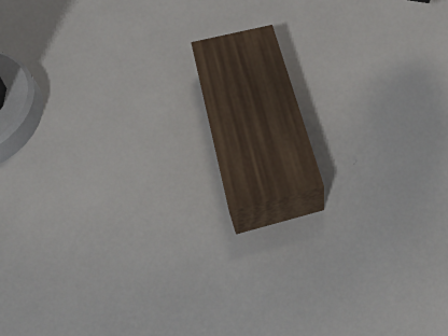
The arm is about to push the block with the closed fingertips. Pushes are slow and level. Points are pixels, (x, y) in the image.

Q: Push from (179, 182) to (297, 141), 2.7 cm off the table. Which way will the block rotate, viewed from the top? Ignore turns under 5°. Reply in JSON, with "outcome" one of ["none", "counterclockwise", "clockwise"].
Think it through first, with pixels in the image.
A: In the image, it goes mostly right.
The center of mass is at (255, 123). Projected to the push's height, it's at (253, 114).
The push's line passes below the center of mass.
Pushing right, below the center of mass, turns it counterclockwise.
Answer: {"outcome": "counterclockwise"}
